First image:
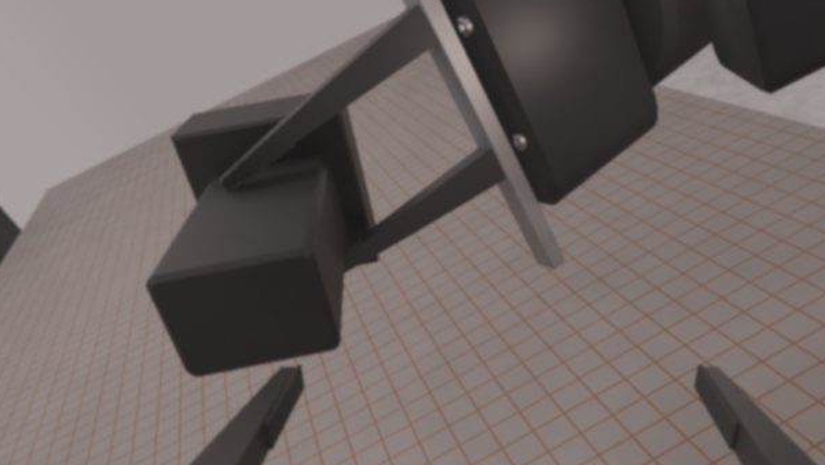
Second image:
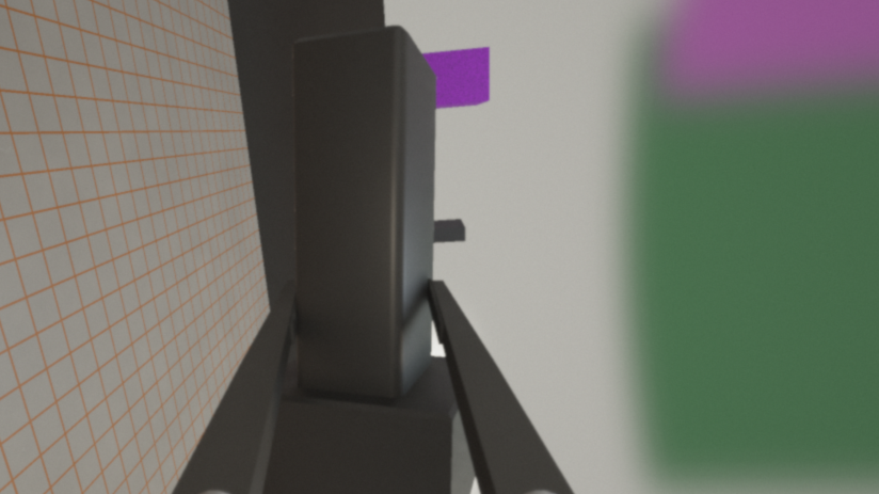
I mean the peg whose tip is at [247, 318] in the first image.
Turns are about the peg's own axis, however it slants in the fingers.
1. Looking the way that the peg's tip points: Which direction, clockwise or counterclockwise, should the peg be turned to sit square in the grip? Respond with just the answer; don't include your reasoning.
clockwise

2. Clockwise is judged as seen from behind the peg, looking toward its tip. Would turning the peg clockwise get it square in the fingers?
yes

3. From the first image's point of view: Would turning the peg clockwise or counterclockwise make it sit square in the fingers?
counterclockwise

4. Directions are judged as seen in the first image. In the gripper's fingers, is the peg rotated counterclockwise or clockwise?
clockwise
